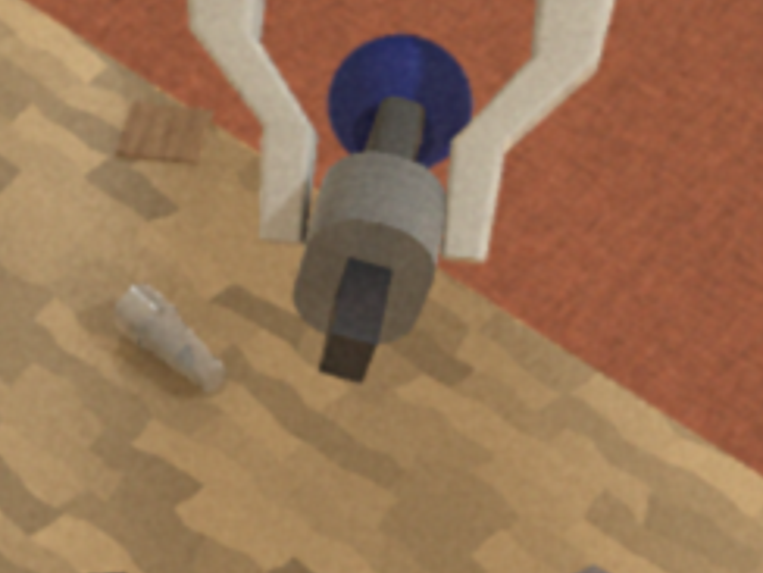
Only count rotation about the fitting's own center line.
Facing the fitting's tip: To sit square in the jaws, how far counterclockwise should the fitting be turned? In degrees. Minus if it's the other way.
+15

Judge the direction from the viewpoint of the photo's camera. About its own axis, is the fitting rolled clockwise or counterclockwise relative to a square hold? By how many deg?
clockwise, 15°

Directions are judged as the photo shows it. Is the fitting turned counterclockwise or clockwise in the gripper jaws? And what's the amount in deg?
clockwise, 15°
